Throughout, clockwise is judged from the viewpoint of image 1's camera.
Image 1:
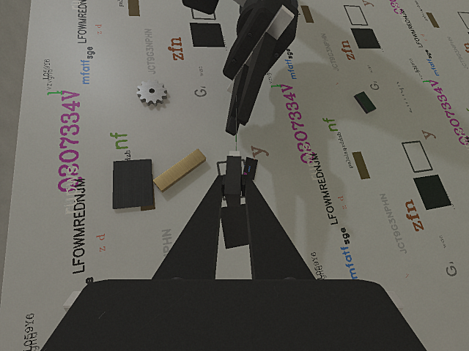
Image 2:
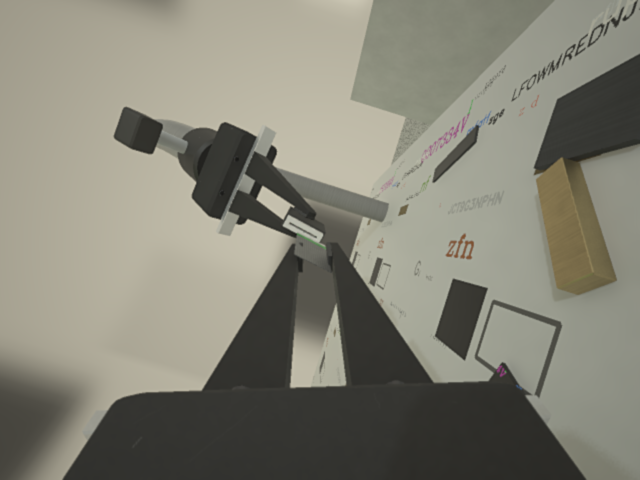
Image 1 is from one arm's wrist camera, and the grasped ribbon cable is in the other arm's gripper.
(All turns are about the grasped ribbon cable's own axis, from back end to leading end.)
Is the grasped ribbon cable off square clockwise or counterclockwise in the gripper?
counterclockwise
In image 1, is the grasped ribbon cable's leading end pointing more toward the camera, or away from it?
toward
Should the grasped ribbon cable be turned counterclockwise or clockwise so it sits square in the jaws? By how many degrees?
clockwise, 29.6°
